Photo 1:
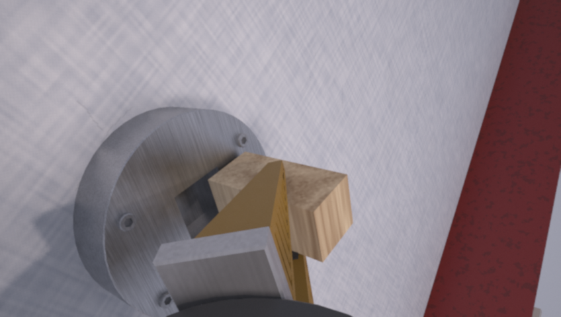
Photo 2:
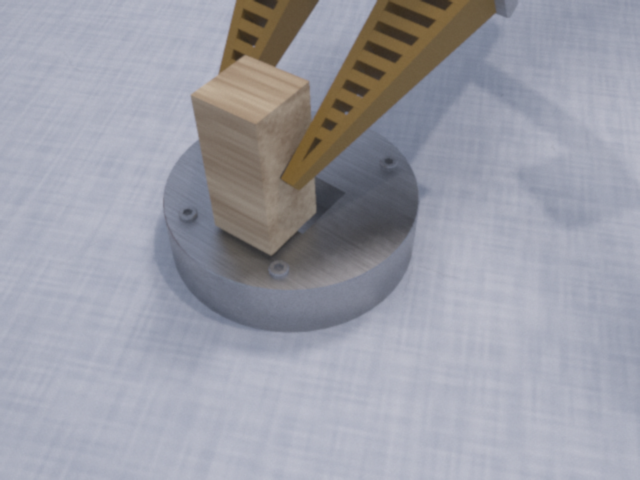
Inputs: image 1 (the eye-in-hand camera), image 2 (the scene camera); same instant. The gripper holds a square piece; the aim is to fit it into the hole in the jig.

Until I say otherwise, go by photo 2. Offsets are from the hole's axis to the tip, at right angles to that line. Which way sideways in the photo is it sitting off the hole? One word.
left

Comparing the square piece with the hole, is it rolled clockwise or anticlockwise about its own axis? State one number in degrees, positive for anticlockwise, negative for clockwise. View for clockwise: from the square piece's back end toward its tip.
0.9

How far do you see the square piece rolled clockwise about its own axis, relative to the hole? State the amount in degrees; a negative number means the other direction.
-0.9

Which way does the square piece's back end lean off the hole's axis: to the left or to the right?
Left

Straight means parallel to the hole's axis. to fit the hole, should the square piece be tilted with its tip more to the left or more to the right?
left

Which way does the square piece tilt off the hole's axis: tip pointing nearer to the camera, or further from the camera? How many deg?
2.0° nearer

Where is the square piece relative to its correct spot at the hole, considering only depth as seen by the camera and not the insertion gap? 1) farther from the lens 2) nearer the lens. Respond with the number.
2

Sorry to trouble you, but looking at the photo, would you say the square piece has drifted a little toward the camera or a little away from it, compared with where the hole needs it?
toward
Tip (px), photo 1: x=234, y=187
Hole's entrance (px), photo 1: x=205, y=205
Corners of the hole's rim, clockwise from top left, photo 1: x=174, y=197, x=217, y=166, x=232, y=211, x=193, y=244
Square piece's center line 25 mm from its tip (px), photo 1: x=278, y=200
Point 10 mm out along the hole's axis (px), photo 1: x=222, y=210
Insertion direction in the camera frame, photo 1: [-0.78, -0.13, 0.61]
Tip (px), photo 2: x=265, y=218
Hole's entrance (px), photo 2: x=296, y=197
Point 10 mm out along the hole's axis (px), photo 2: x=296, y=175
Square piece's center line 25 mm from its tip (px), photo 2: x=258, y=160
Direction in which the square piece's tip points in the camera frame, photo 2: [0.03, 0.69, 0.73]
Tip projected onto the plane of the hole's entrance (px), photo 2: x=266, y=222
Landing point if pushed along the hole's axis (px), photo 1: x=230, y=186

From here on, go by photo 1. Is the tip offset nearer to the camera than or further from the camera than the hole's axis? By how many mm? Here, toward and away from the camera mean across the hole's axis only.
11.4 mm further

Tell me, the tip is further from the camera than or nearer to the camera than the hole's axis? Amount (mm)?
11.4 mm further
